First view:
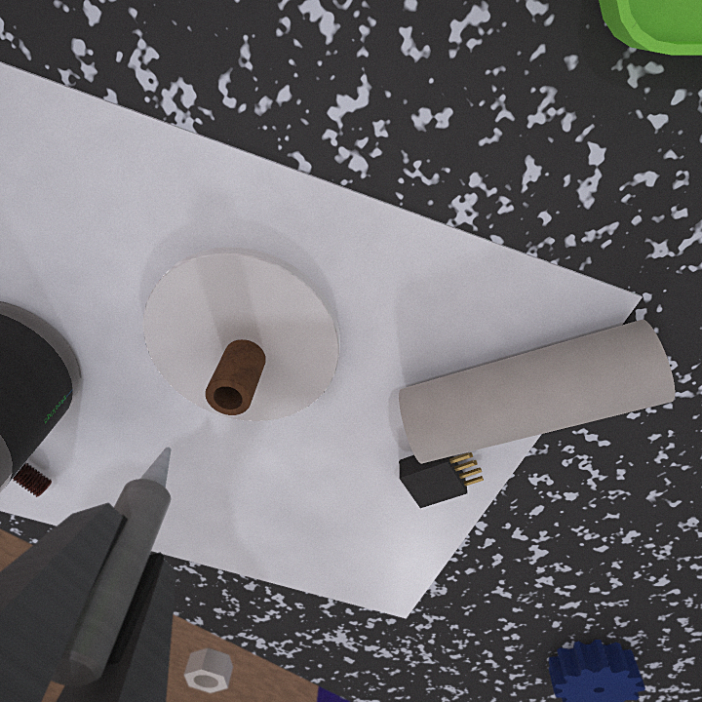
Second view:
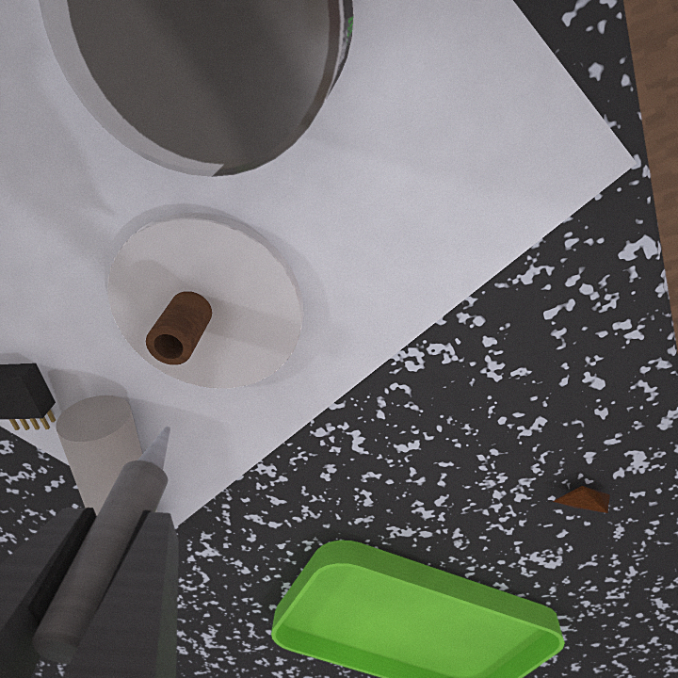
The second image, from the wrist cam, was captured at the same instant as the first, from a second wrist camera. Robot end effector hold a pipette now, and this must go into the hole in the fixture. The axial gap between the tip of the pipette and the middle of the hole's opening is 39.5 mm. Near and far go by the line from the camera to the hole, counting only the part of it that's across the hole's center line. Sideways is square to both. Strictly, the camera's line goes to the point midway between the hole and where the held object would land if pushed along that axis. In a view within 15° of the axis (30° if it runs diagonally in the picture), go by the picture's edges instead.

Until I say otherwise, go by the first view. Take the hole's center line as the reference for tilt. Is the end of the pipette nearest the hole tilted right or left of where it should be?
left
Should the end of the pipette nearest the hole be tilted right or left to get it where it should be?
right
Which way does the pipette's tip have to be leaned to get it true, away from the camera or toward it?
Toward
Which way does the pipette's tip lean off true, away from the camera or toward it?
Away
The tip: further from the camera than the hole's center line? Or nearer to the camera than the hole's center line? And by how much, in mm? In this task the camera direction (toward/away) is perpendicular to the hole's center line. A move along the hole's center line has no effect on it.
9.2 mm nearer
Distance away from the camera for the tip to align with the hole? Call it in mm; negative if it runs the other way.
9.2
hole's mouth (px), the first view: (227, 398)
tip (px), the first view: (168, 448)
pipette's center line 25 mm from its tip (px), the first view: (135, 521)
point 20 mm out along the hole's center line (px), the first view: (211, 436)
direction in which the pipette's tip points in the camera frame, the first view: [0.02, -0.53, 0.85]
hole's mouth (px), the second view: (168, 346)
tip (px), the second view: (167, 428)
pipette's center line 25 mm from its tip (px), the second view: (132, 501)
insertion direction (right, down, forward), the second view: [0.07, -0.54, 0.84]
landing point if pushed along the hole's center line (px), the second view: (206, 350)
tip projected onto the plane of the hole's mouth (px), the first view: (209, 367)
